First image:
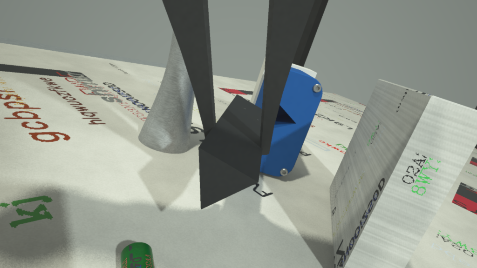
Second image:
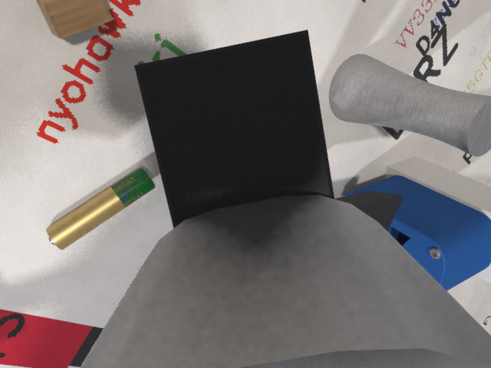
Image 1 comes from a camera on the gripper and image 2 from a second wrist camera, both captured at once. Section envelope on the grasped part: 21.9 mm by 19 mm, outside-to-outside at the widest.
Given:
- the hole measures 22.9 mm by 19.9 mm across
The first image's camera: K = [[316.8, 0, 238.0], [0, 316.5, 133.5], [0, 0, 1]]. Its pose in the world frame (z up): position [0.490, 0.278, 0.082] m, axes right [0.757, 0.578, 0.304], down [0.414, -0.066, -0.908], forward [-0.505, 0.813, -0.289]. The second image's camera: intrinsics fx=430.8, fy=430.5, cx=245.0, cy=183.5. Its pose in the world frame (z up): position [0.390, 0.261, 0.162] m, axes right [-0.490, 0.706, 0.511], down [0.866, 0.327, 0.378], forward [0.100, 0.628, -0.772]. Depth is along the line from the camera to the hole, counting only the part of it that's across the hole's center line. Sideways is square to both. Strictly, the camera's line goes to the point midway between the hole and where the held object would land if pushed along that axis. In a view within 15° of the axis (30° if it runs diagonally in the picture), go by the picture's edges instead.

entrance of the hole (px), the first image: (277, 117)
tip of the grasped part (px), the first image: (247, 111)
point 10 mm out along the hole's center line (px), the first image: (279, 121)
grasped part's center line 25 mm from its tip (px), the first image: (243, 120)
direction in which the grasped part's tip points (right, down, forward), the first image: [0.11, -0.28, 0.95]
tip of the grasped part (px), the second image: (386, 205)
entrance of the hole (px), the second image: (391, 238)
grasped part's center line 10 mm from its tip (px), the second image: (371, 209)
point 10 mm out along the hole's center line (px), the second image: (377, 244)
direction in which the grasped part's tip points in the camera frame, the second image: [0.86, -0.16, 0.48]
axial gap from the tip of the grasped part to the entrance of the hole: 5.5 mm
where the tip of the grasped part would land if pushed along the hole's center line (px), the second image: (394, 202)
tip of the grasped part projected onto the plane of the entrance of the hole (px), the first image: (246, 109)
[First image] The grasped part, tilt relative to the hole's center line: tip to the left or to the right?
right
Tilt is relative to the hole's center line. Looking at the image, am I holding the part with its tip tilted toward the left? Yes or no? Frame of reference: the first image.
No
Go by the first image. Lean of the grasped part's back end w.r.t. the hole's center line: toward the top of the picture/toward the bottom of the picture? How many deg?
up, 1°
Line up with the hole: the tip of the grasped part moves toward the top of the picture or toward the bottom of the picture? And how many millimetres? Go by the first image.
down, 5.5 mm
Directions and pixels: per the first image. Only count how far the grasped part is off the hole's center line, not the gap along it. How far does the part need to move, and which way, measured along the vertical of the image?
5.5 mm toward the bottom
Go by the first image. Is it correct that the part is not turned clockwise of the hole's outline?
Yes
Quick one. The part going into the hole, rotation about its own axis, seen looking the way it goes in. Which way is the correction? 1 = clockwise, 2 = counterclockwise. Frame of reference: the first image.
1
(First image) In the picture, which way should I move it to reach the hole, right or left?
right
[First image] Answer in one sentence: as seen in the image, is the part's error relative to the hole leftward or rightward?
Its error is leftward.
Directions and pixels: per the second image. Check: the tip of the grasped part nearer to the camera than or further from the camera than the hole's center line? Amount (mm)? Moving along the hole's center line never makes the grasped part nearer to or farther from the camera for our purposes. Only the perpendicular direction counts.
nearer, 13.9 mm
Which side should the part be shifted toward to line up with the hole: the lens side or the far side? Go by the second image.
the far side
